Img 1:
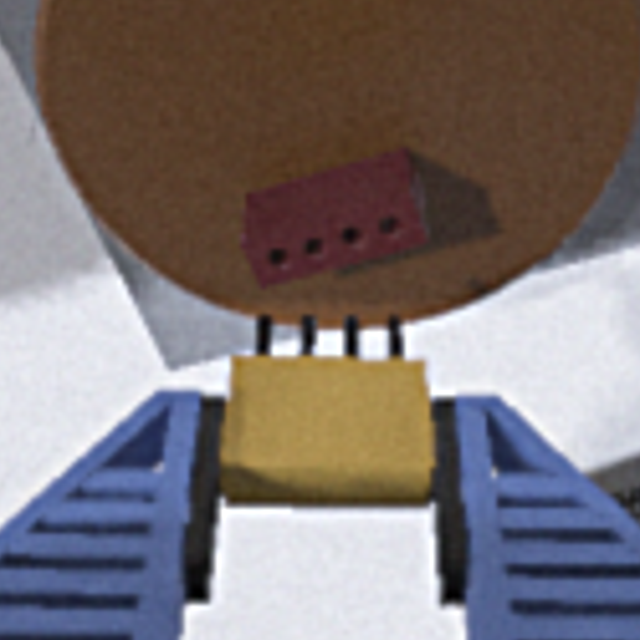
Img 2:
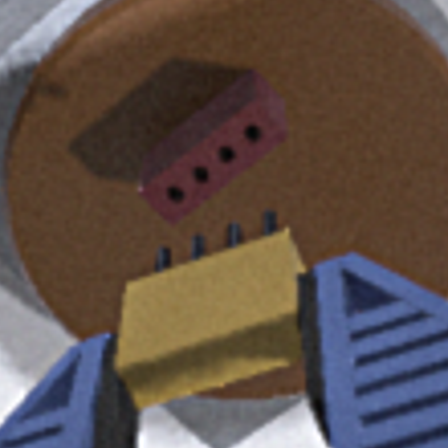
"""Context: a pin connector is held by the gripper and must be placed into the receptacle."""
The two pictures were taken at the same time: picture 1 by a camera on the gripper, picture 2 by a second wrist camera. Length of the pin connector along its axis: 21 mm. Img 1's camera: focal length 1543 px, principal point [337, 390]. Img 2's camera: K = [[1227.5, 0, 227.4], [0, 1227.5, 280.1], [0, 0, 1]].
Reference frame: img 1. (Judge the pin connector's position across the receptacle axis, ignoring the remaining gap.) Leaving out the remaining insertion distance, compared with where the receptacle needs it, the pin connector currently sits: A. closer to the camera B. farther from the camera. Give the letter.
A

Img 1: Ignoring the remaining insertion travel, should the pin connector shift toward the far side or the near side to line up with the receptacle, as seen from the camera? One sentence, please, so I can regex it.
It should shift toward the far side.

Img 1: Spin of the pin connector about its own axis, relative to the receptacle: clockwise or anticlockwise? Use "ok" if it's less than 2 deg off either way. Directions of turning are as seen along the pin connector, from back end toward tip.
clockwise
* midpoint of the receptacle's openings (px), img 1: [334, 242]
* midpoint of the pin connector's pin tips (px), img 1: [329, 321]
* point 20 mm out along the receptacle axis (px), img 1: [332, 379]
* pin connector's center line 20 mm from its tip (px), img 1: [326, 483]
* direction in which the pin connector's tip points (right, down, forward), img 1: [0.01, -0.62, 0.79]
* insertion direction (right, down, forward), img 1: [0.01, -0.62, 0.79]
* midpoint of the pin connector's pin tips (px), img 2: [216, 234]
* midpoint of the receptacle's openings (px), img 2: [212, 165]
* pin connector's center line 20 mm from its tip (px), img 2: [214, 359]
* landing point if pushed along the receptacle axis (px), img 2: [217, 170]
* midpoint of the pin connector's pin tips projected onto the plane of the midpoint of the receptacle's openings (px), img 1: [331, 235]

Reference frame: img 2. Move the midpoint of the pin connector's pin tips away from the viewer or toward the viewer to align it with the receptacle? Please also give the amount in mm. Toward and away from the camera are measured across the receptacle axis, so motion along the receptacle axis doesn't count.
toward, 1 mm
